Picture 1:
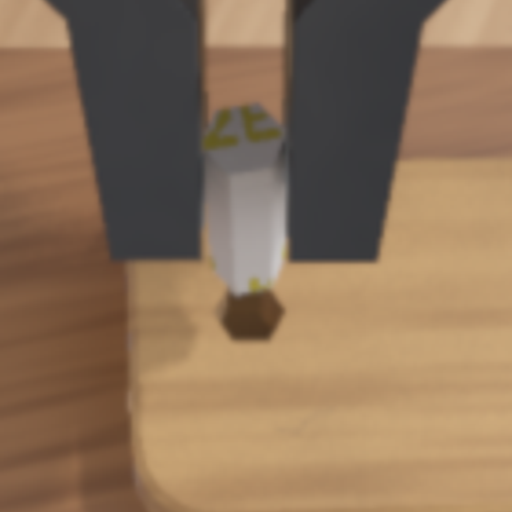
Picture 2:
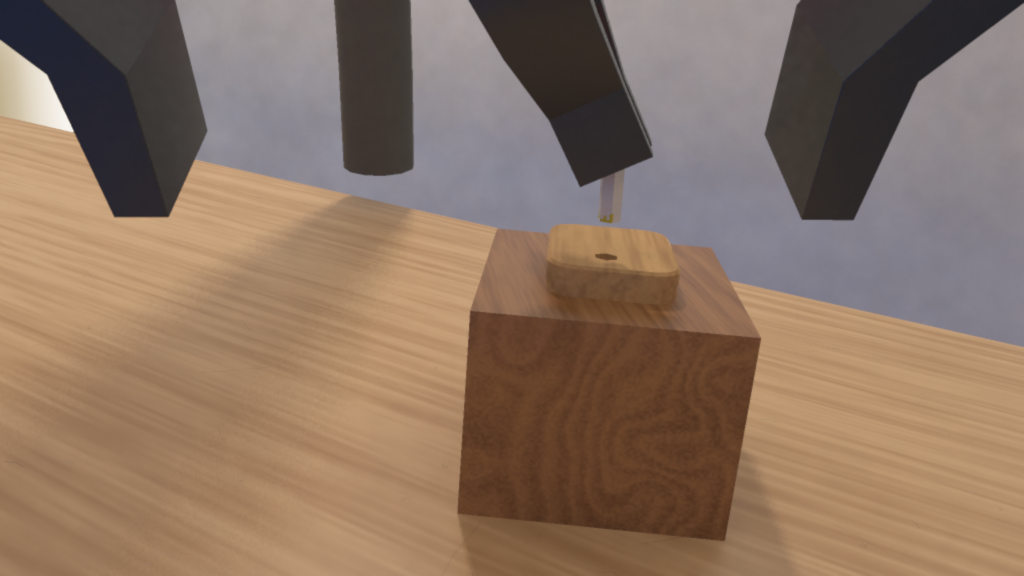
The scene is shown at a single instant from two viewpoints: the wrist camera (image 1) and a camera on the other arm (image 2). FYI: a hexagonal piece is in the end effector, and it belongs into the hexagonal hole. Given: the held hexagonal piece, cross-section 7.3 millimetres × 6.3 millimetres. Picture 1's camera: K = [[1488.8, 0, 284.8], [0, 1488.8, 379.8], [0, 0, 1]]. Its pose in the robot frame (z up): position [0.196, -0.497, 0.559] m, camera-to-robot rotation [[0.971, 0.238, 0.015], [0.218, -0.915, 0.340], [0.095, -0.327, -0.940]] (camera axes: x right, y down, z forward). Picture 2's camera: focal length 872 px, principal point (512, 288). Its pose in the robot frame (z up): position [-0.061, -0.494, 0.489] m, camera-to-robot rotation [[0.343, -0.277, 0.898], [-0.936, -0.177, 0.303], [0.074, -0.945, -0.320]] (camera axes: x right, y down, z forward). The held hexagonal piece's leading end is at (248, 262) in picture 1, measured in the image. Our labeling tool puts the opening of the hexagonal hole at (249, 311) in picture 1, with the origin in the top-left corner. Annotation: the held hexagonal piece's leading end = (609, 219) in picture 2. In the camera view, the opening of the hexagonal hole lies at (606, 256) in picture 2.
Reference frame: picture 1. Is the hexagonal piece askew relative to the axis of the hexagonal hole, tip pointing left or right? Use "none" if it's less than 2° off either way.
Right

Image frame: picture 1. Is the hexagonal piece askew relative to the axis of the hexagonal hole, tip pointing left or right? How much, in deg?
Right, 5°

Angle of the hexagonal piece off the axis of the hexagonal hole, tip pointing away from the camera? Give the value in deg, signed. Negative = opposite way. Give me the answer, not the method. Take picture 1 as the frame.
-1

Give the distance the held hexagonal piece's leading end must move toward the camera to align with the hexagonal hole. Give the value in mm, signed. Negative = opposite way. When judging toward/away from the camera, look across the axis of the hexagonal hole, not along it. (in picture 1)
0

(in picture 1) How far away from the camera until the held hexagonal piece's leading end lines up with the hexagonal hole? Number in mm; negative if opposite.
0
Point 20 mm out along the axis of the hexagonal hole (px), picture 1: (265, 231)
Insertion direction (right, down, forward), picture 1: [-0.09, 0.33, 0.94]
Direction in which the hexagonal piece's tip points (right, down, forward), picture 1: [-0.01, 0.36, 0.93]
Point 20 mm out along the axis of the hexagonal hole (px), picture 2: (613, 193)
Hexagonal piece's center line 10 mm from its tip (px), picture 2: (611, 188)
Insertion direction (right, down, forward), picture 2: [-0.07, 0.94, 0.32]
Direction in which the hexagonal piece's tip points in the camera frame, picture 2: [-0.03, 0.92, 0.40]
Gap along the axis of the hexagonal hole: 12 mm
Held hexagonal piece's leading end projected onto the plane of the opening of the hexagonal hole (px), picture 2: (604, 257)
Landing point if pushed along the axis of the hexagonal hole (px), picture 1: (239, 308)
